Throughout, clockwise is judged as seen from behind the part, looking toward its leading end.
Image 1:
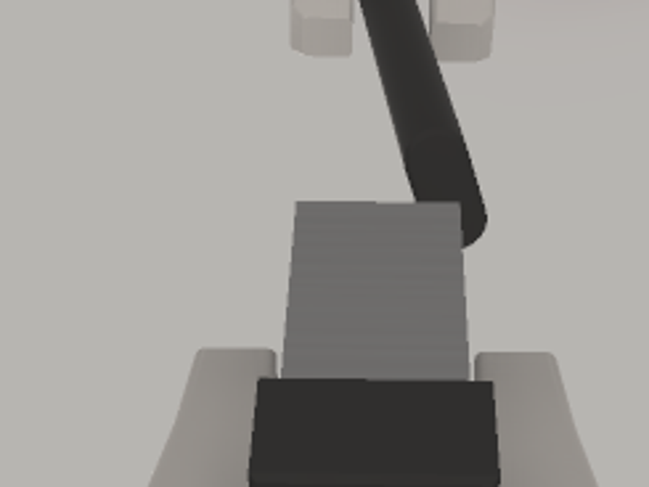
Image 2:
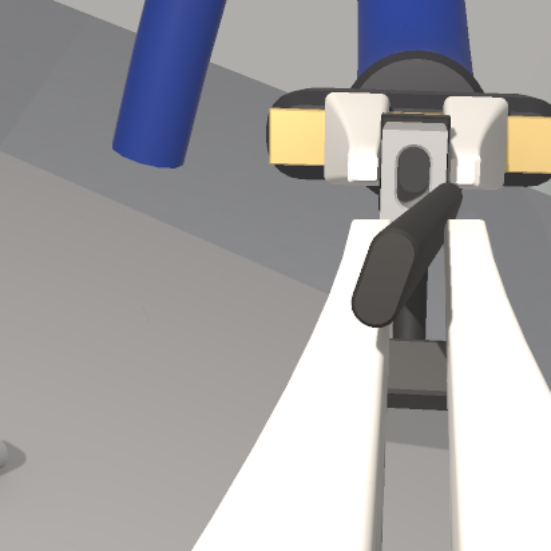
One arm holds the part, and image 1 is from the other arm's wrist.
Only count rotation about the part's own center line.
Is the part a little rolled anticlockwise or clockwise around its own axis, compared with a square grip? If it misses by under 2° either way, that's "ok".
Clockwise
